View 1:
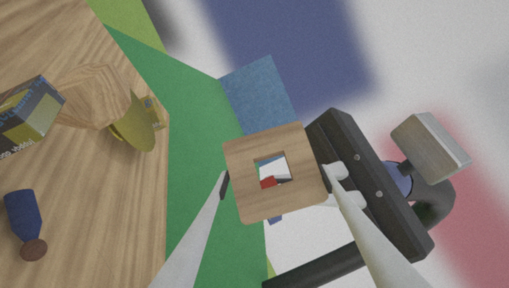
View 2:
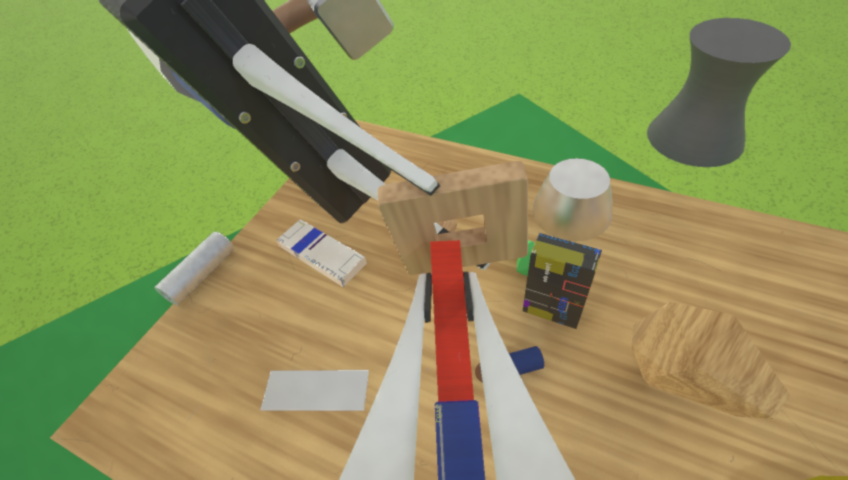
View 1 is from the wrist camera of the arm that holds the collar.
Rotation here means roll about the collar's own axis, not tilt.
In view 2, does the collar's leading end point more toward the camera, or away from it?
toward
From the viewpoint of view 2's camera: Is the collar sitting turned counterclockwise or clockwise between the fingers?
clockwise
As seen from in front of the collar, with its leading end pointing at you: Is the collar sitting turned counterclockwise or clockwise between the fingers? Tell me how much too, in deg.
13° clockwise
